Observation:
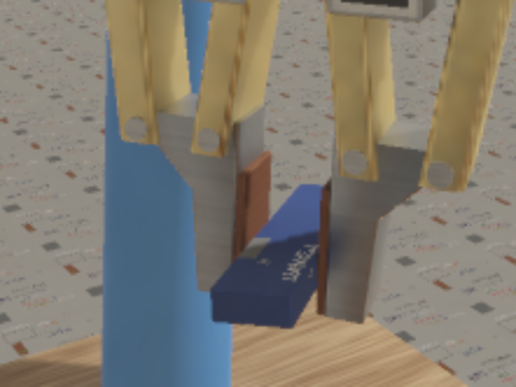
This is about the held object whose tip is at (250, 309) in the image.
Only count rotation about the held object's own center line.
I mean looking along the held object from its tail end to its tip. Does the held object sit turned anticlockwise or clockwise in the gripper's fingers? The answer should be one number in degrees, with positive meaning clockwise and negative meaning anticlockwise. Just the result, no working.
6.5

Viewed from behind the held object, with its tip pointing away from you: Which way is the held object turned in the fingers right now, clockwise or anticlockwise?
clockwise

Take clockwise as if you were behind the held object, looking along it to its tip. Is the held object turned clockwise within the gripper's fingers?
yes

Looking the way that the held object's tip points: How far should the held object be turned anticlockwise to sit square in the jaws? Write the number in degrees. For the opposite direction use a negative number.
6.5

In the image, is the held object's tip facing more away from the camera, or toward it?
toward
